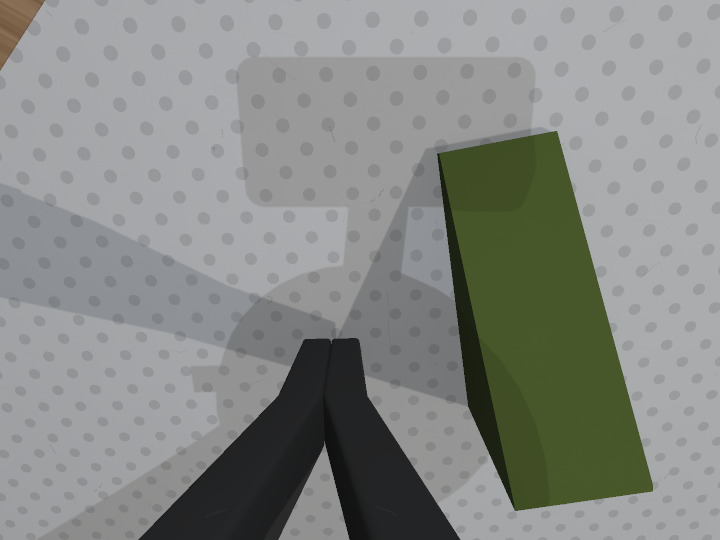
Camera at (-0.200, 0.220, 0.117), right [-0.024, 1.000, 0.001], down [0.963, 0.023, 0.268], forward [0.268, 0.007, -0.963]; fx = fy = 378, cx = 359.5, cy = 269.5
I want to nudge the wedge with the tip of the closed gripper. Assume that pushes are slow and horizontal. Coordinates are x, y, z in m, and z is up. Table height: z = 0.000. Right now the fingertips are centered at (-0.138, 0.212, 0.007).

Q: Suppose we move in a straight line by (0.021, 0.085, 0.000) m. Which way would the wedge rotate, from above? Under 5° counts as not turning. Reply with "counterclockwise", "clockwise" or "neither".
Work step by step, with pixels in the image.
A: The push goes from (332, 361) to (579, 421).
In the image, it goes mostly right.
The center of mass is at (527, 338). Projected to the push's height, it's at (517, 327).
The push's line passes below the center of mass.
Pushing right, below the center of mass, turns it counterclockwise.
Answer: counterclockwise
